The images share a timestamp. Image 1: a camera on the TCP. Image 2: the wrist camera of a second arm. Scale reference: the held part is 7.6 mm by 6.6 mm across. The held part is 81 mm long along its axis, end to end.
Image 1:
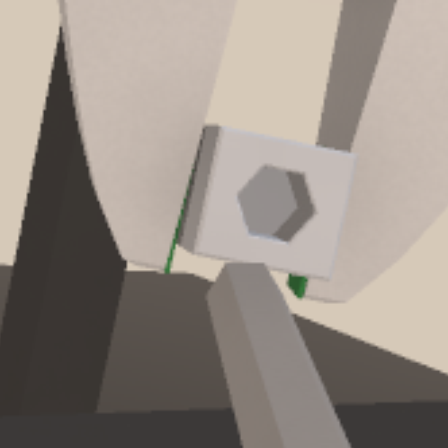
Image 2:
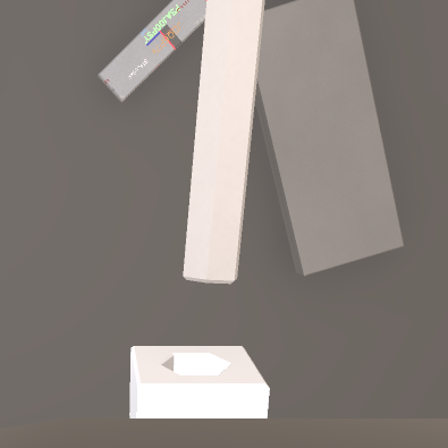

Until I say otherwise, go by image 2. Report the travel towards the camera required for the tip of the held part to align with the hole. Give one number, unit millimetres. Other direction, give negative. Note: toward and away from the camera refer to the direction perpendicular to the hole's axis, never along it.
9.5

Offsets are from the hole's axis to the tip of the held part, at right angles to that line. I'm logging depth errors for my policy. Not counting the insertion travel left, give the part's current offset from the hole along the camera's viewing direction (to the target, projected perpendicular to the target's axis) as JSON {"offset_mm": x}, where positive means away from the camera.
{"offset_mm": 9.5}

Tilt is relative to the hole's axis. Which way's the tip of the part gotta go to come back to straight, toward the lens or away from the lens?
Away

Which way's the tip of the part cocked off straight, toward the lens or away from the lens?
Toward

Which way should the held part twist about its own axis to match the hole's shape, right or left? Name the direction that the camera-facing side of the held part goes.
Left
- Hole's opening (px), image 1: [276, 204]
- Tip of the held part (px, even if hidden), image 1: [244, 294]
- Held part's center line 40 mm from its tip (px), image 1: [287, 419]
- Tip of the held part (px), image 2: [210, 280]
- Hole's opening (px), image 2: [194, 363]
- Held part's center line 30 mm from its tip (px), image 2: [232, 38]
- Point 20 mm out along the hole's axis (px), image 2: [203, 197]
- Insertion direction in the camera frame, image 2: [0.00, 0.95, 0.31]
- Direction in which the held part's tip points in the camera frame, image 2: [-0.06, 0.98, 0.17]
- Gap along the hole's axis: 8.1 mm
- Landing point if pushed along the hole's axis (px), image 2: [206, 339]
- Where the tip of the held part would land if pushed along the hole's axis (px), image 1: [230, 285]

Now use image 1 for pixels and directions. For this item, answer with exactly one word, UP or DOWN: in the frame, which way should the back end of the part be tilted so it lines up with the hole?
UP

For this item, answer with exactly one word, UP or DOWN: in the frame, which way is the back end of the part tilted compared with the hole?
DOWN

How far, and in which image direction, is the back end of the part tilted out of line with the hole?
5° to the left

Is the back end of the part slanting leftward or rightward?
It slants leftward.
